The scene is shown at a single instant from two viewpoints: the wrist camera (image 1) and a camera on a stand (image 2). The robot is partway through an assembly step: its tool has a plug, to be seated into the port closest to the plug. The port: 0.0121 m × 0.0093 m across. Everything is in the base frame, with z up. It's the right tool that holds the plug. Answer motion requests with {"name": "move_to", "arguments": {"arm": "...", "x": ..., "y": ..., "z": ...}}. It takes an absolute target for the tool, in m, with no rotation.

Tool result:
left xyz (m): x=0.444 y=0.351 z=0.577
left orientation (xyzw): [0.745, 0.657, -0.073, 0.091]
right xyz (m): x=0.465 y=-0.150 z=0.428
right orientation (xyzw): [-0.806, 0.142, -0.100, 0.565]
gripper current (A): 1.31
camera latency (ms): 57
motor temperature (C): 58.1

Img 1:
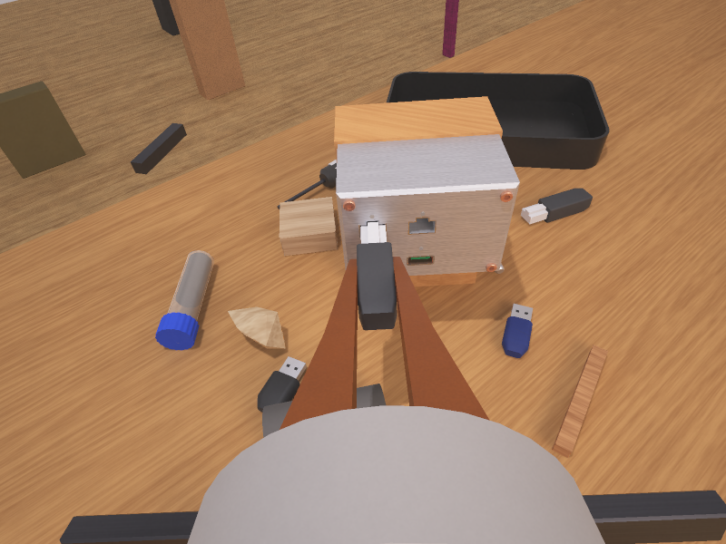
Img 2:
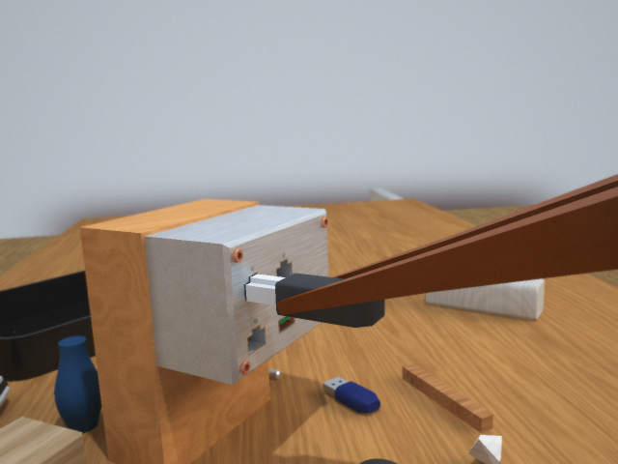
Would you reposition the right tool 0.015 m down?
{"name": "move_to", "arguments": {"arm": "right", "x": 0.465, "y": -0.150, "z": 0.413}}
